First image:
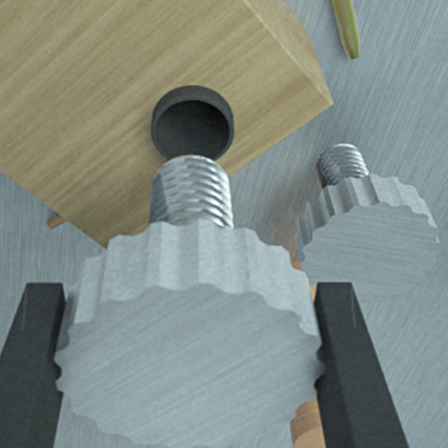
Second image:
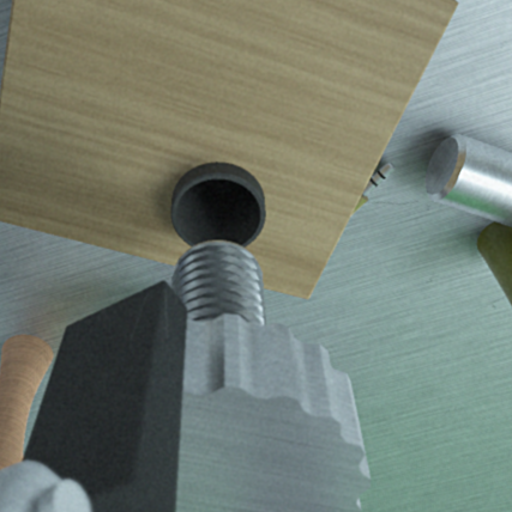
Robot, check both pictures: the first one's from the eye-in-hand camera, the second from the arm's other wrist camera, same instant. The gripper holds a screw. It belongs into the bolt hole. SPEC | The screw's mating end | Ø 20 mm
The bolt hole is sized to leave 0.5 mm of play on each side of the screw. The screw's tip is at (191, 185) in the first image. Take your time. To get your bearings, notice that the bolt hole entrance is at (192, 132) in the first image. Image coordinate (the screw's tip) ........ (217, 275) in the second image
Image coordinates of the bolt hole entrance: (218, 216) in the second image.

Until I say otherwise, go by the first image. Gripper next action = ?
It's lined up and straight, so guide it straight in.
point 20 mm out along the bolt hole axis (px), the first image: (192, 174)
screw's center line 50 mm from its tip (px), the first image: (191, 346)
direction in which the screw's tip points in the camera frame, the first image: [-0.04, -0.62, 0.78]
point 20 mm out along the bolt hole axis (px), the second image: (218, 263)
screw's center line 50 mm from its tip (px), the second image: (217, 458)
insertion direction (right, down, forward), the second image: [-0.04, -0.62, 0.78]
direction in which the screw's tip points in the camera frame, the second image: [-0.04, -0.62, 0.78]
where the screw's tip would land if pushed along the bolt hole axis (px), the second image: (217, 214)
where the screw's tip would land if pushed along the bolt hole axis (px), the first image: (191, 132)
